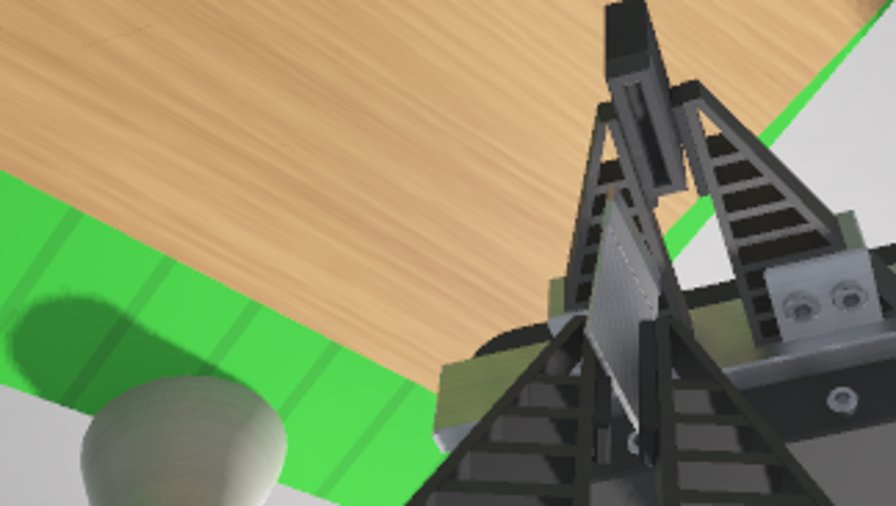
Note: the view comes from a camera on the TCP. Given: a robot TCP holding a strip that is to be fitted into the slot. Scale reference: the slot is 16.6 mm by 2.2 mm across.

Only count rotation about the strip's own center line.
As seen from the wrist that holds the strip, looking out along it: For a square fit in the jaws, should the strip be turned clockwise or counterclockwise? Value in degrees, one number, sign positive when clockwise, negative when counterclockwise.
26
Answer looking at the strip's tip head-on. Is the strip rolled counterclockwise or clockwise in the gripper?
clockwise
